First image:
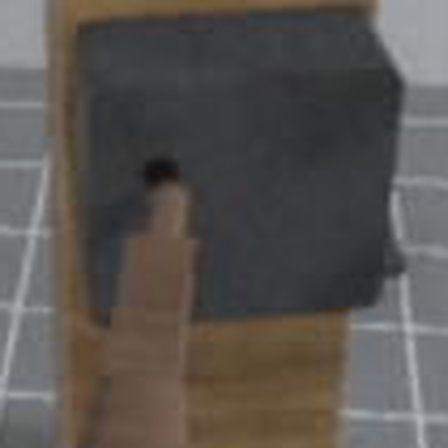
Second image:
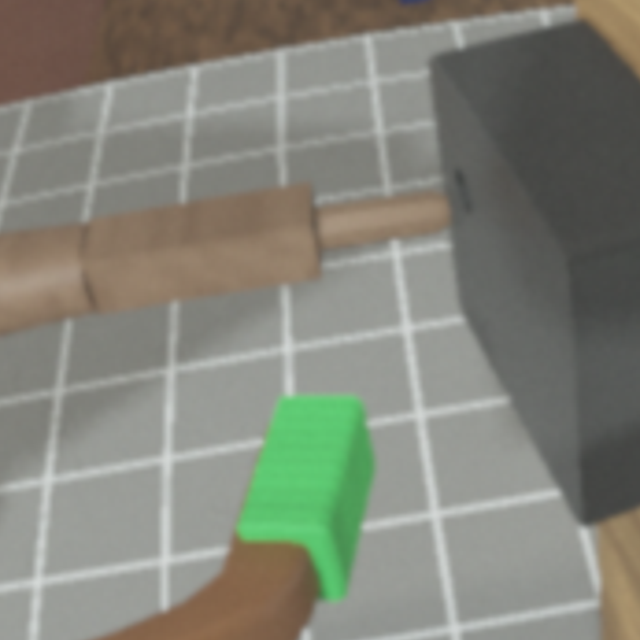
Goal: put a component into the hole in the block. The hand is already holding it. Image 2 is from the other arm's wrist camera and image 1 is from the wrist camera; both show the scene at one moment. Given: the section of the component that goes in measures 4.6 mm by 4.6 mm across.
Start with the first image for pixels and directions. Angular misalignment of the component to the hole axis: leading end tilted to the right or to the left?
Right
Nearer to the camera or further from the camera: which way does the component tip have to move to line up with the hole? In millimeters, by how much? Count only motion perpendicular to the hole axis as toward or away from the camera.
1.5 mm nearer
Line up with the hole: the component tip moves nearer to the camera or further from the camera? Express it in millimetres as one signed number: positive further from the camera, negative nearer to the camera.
-1.5
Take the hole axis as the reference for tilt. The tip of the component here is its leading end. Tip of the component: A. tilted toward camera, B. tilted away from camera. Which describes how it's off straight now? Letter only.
B
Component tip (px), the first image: (170, 192)
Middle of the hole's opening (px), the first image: (159, 175)
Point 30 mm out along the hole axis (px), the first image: (199, 324)
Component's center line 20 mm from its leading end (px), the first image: (155, 289)
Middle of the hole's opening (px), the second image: (463, 190)
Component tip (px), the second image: (448, 210)
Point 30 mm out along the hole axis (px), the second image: (196, 272)
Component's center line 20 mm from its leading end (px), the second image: (267, 237)
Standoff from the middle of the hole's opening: 2.1 mm
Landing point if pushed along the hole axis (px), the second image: (467, 205)
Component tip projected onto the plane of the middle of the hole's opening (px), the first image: (167, 183)
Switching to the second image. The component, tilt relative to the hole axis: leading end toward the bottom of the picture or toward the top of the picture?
Down
